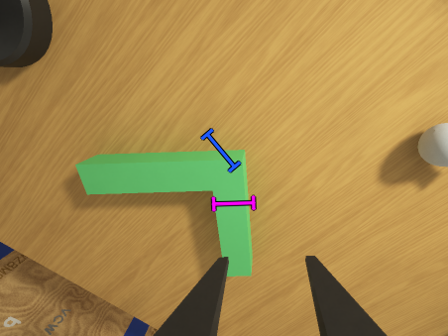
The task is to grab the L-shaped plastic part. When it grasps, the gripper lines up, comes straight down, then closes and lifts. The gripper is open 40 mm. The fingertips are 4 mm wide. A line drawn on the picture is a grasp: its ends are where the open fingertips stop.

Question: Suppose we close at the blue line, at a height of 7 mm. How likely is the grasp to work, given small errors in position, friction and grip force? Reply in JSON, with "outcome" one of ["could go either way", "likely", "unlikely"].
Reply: {"outcome": "unlikely"}
